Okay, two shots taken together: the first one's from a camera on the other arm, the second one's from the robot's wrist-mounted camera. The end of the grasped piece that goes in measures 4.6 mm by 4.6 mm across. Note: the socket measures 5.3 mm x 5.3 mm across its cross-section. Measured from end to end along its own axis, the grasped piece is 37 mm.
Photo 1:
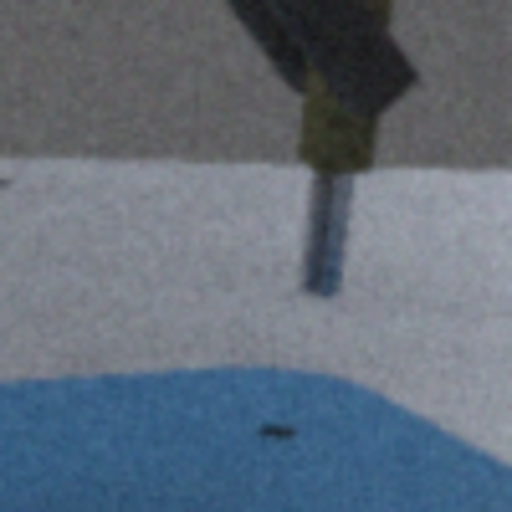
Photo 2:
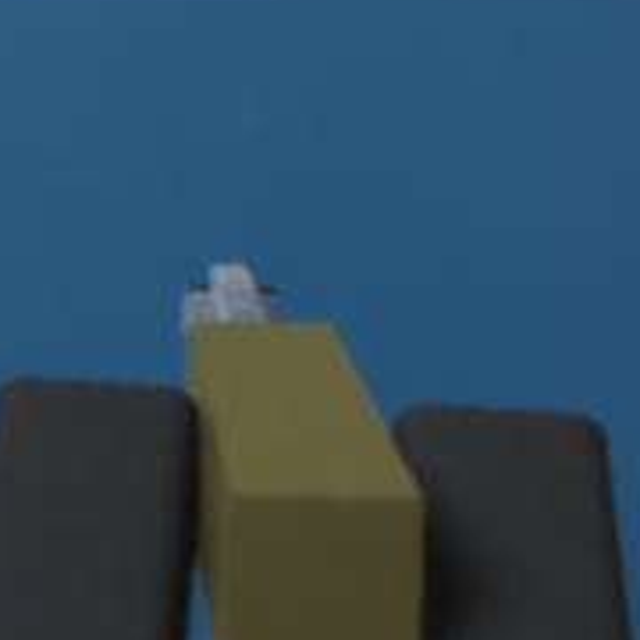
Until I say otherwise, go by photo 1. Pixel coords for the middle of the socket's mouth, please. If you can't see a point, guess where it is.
(277, 432)
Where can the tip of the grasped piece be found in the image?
(319, 292)
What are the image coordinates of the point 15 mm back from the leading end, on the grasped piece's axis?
(333, 171)
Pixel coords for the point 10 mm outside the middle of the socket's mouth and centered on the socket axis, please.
(281, 351)
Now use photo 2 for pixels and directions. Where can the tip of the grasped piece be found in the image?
(226, 308)
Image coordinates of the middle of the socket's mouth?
(231, 307)
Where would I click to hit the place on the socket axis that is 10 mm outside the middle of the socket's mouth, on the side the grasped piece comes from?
(222, 352)
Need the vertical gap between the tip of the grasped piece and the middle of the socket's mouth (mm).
17.1
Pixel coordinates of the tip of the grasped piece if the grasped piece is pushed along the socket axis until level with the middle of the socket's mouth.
(240, 238)
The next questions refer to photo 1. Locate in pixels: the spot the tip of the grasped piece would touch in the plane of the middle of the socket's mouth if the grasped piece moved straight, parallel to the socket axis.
(311, 431)
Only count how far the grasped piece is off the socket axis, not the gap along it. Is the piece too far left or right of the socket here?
right
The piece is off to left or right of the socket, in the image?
Right
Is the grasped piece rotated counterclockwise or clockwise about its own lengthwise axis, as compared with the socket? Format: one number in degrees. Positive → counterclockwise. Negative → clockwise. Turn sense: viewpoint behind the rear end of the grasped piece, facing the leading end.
-3
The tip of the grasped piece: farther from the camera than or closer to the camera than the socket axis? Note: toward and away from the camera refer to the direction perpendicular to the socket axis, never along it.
Farther
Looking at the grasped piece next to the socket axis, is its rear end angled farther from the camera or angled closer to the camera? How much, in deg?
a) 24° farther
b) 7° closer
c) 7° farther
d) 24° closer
b
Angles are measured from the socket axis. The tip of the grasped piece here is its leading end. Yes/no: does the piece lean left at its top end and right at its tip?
no
